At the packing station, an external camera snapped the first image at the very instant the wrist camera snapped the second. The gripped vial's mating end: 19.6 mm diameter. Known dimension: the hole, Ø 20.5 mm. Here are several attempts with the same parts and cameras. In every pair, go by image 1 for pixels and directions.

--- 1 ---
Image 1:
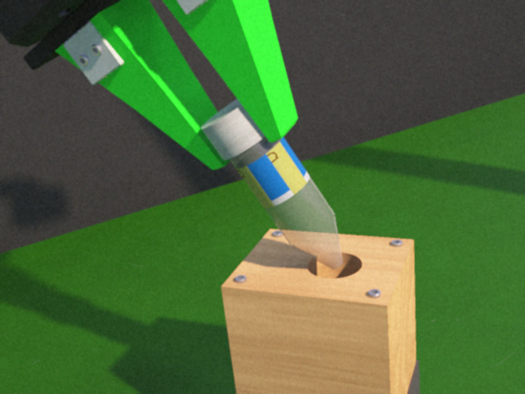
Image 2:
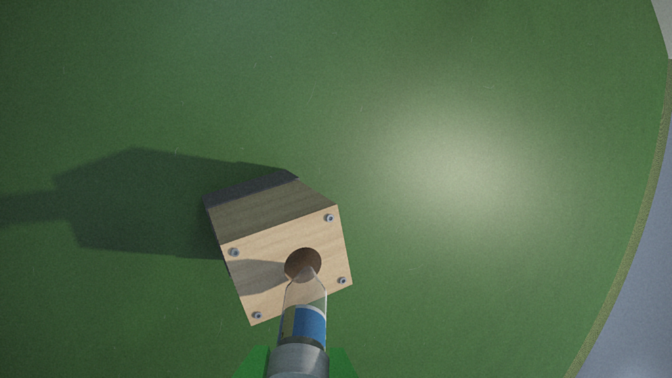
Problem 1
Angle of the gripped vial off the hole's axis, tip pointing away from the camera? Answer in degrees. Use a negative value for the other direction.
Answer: -2
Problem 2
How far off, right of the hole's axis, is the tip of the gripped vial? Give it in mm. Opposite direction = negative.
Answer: 0.9
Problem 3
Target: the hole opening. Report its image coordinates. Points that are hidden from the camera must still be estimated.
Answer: (334, 264)

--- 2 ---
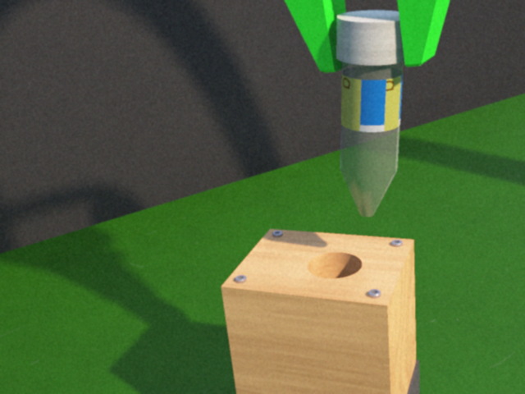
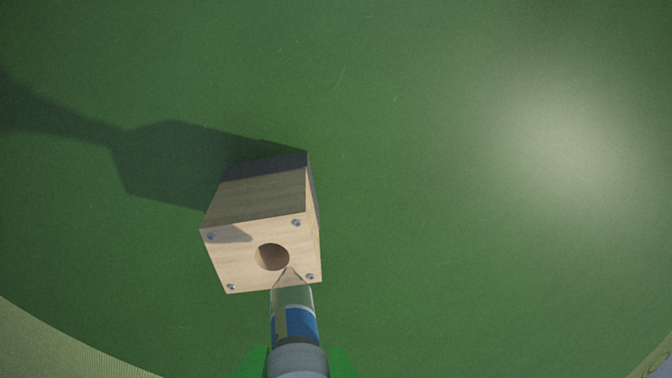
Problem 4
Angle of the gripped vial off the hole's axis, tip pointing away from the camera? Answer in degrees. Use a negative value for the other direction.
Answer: 2
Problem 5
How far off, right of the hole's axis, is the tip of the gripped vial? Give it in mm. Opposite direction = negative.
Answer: 12.8
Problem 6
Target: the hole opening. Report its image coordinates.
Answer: (334, 264)

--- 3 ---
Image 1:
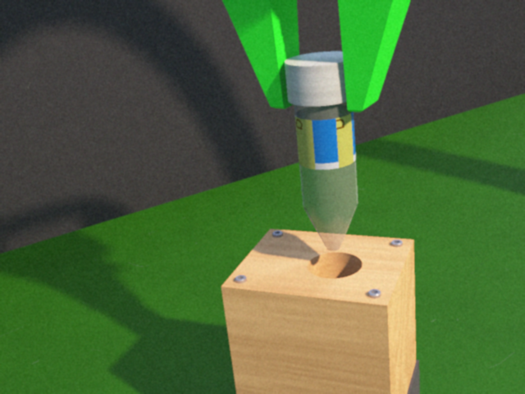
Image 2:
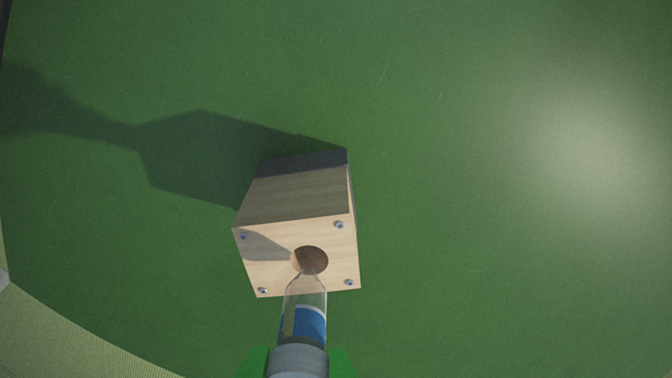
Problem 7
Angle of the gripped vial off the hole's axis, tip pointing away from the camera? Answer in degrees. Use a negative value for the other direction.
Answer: 0
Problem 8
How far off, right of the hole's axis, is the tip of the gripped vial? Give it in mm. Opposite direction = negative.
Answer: 0.0
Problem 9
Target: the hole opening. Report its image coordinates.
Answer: (334, 264)
